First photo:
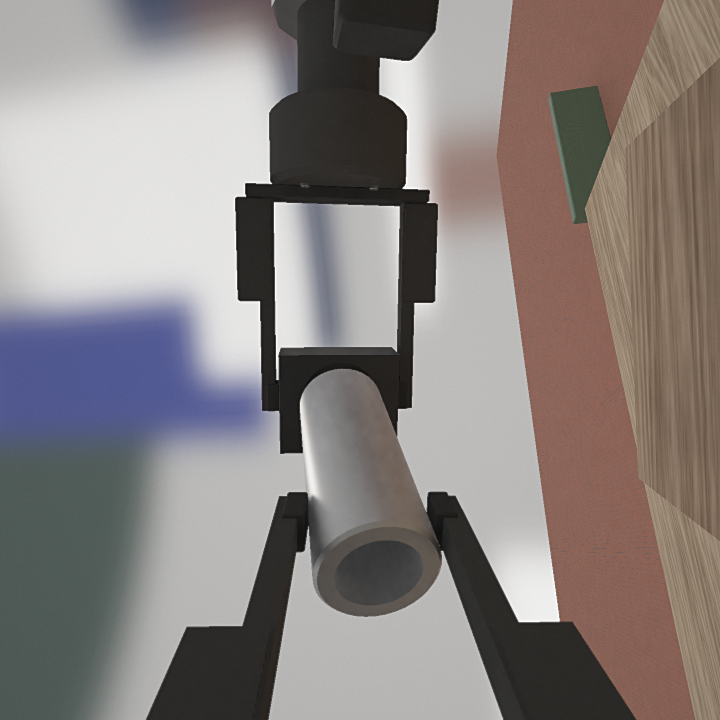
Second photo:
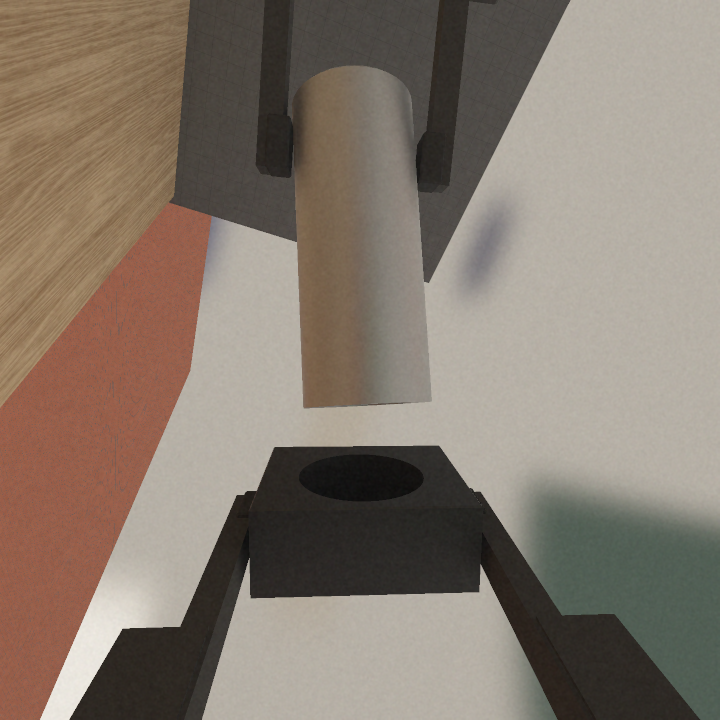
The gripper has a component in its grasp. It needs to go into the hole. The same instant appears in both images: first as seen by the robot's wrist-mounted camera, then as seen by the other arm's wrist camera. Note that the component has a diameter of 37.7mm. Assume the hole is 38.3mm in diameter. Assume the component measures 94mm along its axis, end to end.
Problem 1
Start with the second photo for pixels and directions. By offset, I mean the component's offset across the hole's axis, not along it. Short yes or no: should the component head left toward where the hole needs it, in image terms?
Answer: Yes
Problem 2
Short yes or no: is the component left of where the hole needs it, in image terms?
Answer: No
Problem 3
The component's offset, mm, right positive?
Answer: 2 mm
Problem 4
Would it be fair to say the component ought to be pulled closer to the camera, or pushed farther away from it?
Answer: pushed
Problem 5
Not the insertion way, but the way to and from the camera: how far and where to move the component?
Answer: 4 mm farther from the camera
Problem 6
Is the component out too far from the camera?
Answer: No
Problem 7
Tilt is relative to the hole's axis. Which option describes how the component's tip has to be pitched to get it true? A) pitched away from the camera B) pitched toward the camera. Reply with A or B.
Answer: A
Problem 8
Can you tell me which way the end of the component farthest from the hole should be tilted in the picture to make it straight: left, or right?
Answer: Right
